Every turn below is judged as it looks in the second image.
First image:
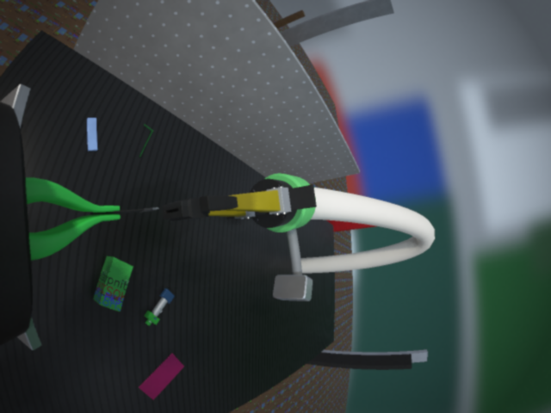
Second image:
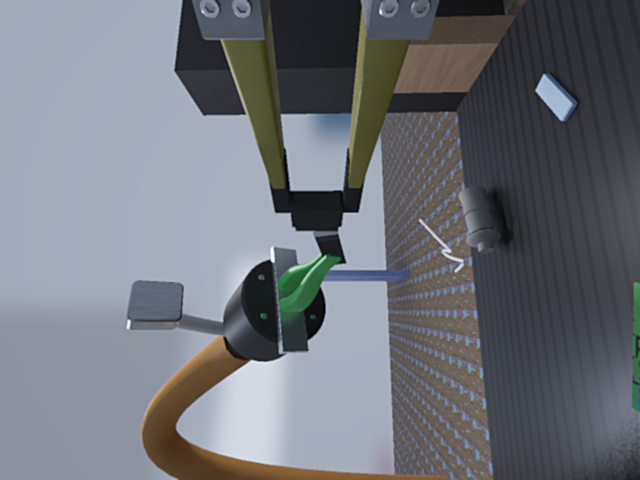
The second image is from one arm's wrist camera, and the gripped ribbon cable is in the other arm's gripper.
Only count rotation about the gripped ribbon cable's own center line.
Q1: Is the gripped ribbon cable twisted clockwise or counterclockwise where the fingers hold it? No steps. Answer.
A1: clockwise
